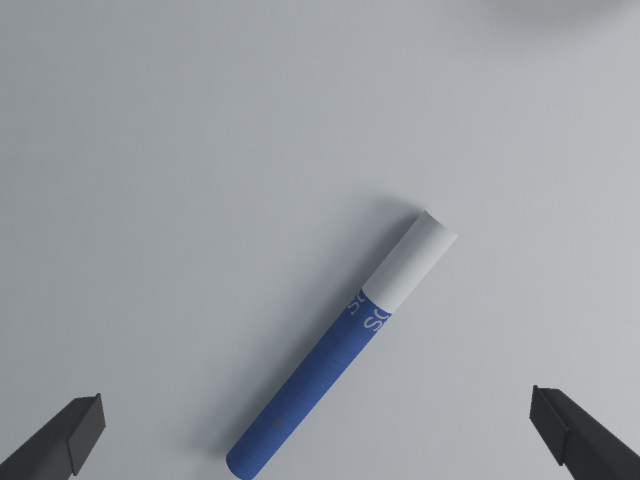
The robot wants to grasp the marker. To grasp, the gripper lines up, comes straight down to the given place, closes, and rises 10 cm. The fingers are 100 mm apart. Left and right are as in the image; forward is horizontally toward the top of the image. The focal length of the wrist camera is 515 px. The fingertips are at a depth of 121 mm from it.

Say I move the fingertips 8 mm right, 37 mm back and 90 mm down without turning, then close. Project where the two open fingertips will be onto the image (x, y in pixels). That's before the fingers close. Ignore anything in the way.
(217, 352) and (453, 347)

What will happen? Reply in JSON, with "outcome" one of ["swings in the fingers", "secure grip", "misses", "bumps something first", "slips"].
{"outcome": "secure grip"}

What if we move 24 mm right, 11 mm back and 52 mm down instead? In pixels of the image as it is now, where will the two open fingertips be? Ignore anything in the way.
(240, 342) and (536, 337)
